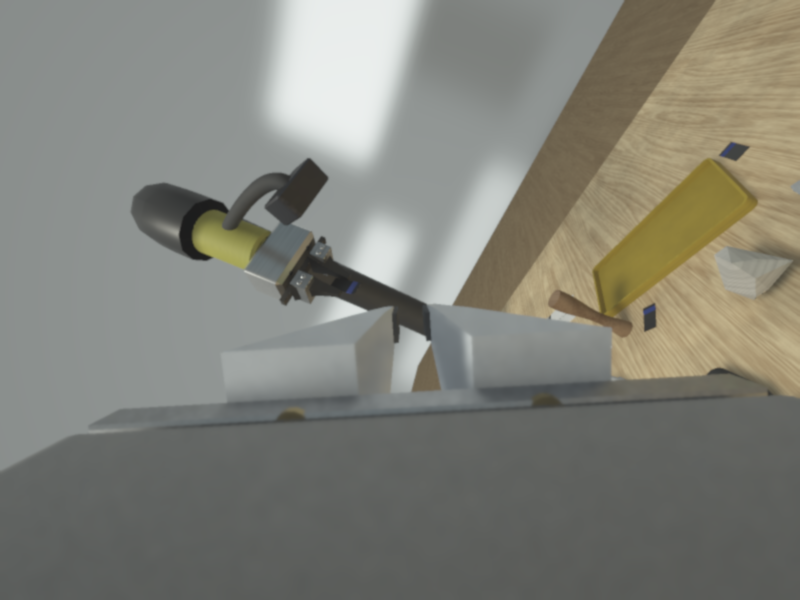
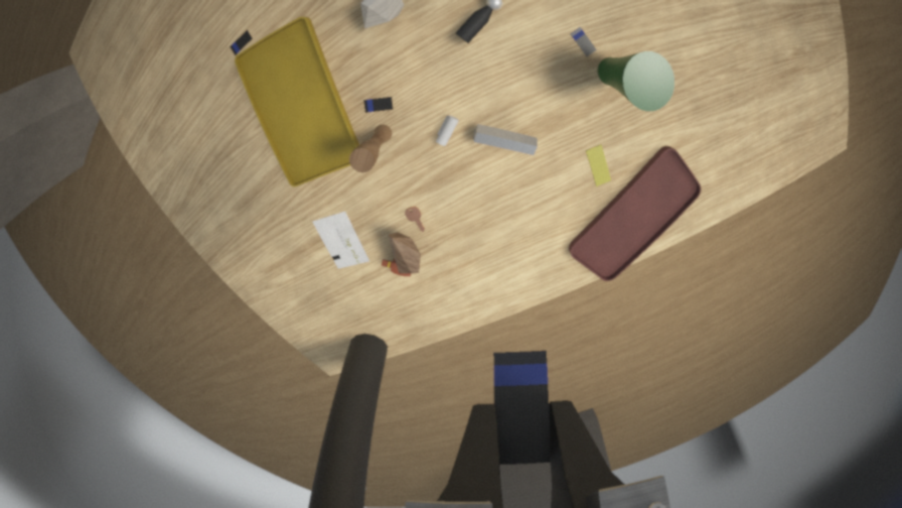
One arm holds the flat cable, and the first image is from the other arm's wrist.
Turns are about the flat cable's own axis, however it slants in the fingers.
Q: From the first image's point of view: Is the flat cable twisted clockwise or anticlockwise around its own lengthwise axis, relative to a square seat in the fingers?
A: clockwise
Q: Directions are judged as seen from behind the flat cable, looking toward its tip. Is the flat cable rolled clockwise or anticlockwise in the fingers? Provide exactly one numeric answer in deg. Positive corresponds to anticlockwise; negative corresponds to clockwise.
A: 7
